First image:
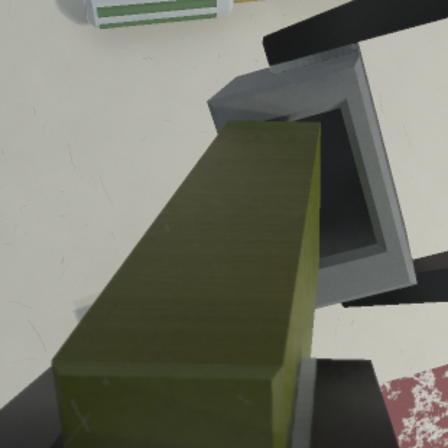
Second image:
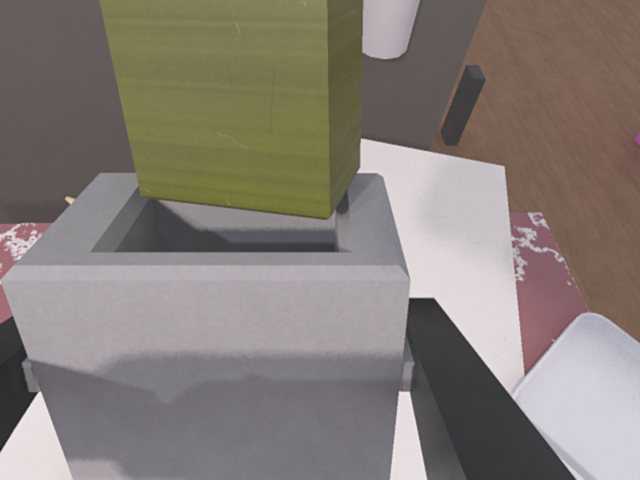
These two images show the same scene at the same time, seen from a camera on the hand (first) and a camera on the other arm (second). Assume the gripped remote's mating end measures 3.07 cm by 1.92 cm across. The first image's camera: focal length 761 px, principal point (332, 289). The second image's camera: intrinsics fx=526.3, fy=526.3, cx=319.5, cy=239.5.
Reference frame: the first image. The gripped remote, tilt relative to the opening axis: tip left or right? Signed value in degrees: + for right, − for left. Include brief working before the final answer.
Tip at (275, 191)
50 mm back along its center line: (248, 280)
If it were straight, that would be at (244, 275)
The difference has a component of 5.2 px right
At about 6.44 px/mm, that's 5.2 / 6.44 = 0.8 mm
Its back end leans asin(0.8 / 50) = 1° that way, so its tip points left
=> -1

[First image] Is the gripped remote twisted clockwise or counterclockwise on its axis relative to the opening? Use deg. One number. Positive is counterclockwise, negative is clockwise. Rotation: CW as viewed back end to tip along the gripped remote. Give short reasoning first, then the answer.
Across its tip, its midline runs from (235, 190) to (316, 192)
Matched to the opening, that would run from (237, 202) to (314, 181)
So it's rolled about 17° clockwise
=> -17

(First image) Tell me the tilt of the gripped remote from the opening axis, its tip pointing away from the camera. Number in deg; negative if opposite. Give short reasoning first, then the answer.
If it were straight, the gripped remote would be seen about 16° from end-on
It's seen about 17° from end-on
Its back end leans 17 - 16 = 1° away from the camera, so its tip points towards the camera
=> -1
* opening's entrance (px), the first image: (315, 191)
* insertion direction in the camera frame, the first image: [0.03, -0.38, 0.93]
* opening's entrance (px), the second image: (234, 212)
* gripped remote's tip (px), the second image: (256, 185)
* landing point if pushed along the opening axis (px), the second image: (256, 189)
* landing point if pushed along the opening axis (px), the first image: (275, 190)

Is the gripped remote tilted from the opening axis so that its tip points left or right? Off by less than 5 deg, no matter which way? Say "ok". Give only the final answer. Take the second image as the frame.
ok
